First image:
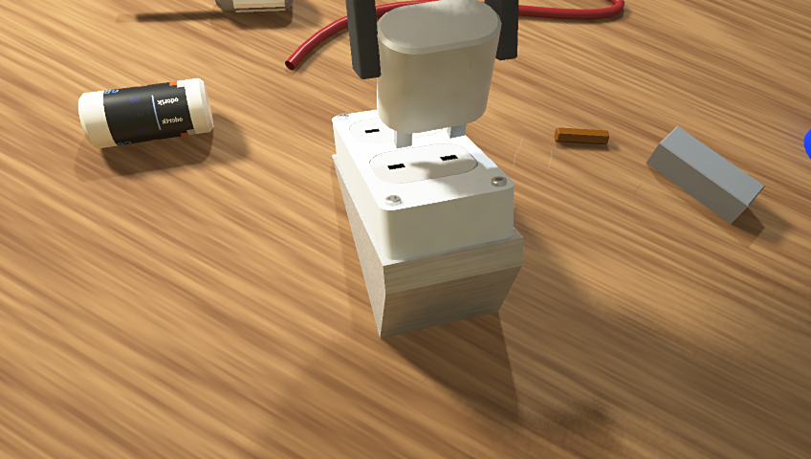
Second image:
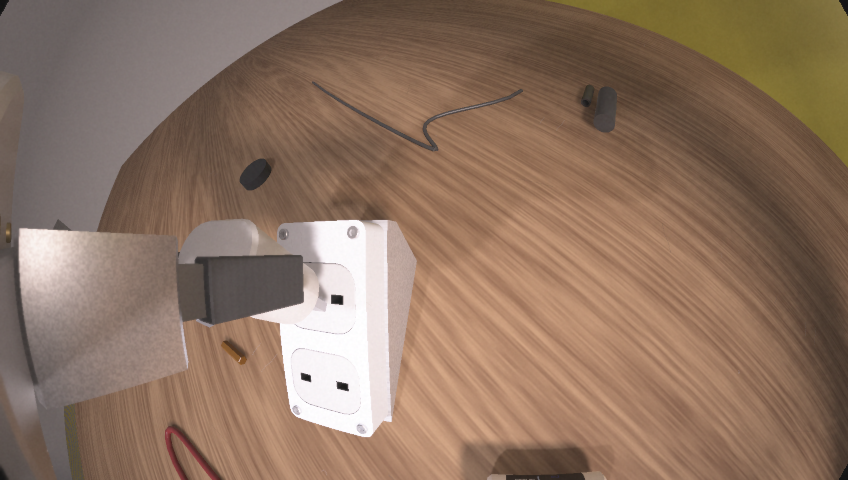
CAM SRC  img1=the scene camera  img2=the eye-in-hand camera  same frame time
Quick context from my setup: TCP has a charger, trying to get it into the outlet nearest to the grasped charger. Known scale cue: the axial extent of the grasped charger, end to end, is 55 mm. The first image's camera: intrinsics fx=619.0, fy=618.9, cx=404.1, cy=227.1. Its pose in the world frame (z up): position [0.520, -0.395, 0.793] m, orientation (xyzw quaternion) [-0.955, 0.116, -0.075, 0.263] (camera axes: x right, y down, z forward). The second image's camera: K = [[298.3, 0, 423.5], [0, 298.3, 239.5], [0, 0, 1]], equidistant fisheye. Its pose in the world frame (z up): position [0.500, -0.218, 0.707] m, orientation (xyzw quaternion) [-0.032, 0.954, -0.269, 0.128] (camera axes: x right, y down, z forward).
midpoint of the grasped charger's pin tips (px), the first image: (429, 139)
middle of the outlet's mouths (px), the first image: (422, 162)
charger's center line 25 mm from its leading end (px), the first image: (433, 92)
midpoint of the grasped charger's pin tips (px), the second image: (300, 304)
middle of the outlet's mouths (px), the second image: (317, 297)
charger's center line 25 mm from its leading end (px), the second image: (266, 286)
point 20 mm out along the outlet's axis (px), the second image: (289, 304)
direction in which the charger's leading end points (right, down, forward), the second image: [0.20, 0.46, 0.87]
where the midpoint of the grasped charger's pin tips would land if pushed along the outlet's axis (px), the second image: (311, 302)
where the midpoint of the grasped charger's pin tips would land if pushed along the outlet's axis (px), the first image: (430, 158)
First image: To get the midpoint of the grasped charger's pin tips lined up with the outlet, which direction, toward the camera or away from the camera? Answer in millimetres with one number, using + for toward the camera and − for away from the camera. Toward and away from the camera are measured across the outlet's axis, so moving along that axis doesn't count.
3.3
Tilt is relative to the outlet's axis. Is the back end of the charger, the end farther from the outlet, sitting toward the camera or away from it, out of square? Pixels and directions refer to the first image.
Toward the camera
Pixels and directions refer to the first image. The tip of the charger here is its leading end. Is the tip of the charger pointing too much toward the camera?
No
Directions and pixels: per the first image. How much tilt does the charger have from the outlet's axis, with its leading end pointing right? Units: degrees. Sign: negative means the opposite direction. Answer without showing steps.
-5
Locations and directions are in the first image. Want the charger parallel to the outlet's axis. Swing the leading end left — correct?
no
